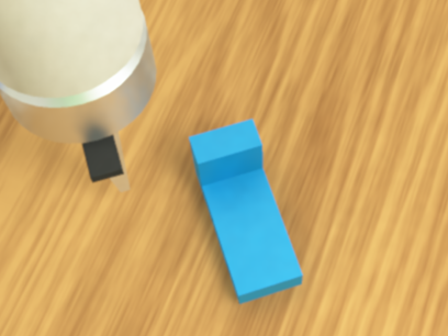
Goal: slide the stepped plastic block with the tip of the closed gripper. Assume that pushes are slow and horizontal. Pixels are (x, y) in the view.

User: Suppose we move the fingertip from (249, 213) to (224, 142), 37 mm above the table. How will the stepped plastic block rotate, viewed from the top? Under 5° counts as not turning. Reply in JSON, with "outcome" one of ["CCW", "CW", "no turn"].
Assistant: {"outcome": "no turn"}
